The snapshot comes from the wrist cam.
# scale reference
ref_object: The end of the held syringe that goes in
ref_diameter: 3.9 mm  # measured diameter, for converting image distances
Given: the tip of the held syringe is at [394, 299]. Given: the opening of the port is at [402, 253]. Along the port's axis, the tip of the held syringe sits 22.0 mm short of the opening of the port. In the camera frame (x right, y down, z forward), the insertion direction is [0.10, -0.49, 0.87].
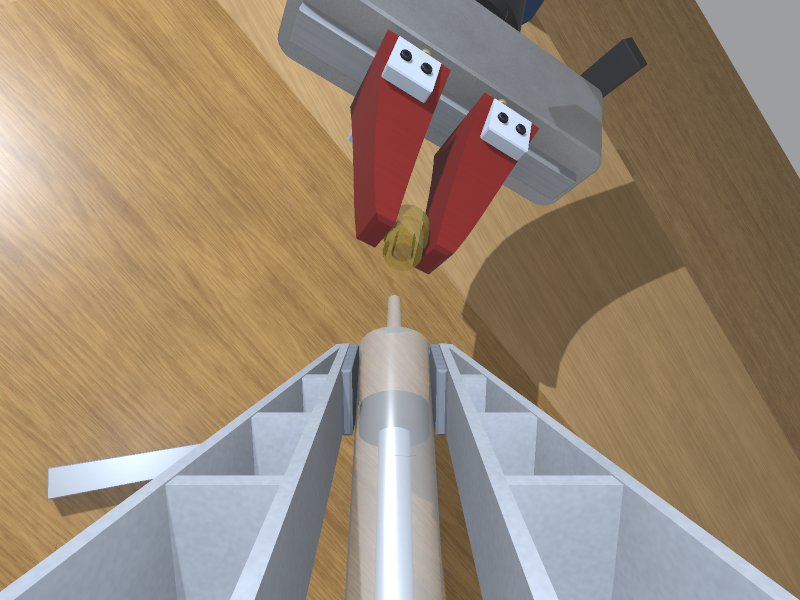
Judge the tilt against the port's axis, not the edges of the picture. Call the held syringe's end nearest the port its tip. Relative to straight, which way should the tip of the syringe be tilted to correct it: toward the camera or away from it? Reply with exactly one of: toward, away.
away
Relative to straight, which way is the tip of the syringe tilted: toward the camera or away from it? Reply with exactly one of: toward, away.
toward
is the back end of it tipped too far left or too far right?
right
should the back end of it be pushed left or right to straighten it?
left
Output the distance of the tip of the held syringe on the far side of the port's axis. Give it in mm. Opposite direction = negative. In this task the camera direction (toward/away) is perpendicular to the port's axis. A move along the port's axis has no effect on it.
3.3
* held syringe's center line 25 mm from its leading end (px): [394, 383]
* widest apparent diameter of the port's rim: 22 px
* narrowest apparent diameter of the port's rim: 20 px
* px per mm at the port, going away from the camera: 3.1
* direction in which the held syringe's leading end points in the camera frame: [0.00, -0.76, 0.65]
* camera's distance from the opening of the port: 13.6 cm
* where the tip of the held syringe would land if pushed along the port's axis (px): [401, 263]
